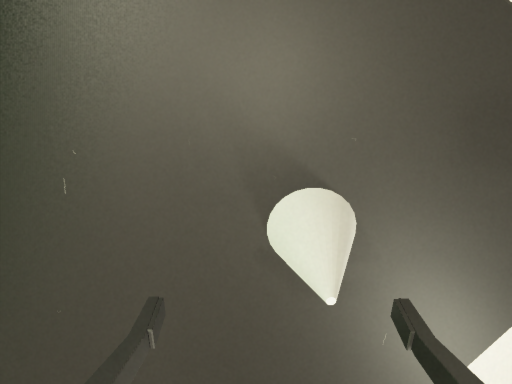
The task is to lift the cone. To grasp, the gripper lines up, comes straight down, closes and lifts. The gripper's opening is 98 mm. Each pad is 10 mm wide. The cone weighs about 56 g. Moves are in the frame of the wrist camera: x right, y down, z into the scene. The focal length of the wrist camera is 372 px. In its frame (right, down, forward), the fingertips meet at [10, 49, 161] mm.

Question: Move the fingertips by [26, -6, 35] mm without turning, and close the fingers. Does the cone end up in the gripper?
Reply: Yes.

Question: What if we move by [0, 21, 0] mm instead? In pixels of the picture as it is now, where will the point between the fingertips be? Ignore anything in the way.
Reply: [278, 354]

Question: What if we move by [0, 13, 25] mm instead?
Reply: [275, 317]
